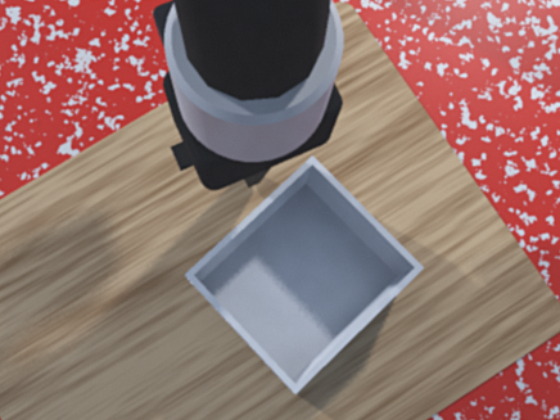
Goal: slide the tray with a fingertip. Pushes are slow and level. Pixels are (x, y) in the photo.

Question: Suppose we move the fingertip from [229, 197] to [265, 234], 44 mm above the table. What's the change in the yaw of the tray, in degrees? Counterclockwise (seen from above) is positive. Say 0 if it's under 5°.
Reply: 0
